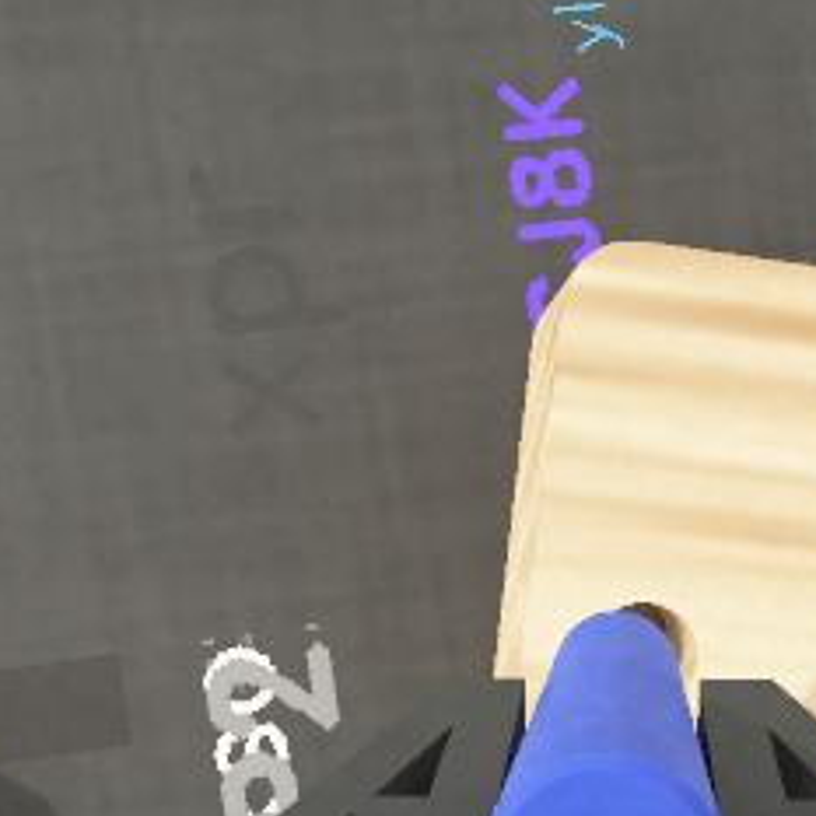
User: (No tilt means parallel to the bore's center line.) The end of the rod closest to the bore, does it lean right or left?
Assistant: It leans right.
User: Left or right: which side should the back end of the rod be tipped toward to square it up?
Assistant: Right
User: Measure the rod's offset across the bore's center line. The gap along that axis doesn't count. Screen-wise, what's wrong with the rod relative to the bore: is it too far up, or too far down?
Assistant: It's too far up on the screen.
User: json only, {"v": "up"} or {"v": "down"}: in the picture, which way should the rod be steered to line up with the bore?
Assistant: {"v": "down"}
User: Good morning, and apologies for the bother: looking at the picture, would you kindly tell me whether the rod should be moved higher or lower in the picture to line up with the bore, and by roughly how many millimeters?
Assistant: Lower, by 0.7 mm
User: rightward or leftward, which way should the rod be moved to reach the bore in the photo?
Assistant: rightward
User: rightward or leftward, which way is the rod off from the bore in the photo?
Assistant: leftward
